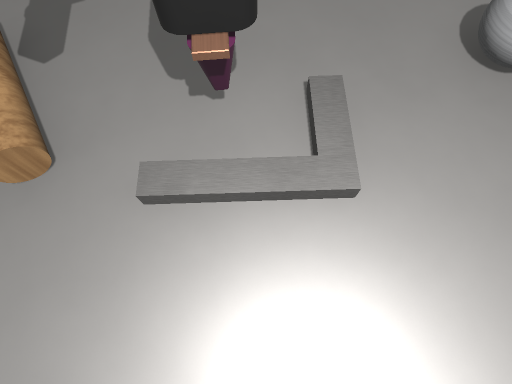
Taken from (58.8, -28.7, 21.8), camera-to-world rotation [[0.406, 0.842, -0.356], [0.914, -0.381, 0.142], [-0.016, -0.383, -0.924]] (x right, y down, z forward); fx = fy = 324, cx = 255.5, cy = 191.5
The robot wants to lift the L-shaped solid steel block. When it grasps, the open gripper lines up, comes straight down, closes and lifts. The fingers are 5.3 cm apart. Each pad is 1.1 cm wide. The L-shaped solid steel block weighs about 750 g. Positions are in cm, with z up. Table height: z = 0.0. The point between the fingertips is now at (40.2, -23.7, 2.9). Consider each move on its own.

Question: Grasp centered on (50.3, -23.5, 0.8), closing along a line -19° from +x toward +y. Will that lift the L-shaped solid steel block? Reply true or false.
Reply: true

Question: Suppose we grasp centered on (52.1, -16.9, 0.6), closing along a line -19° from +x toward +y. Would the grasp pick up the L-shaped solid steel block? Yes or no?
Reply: No

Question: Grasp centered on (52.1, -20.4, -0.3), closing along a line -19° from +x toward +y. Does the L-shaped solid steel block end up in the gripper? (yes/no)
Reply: no
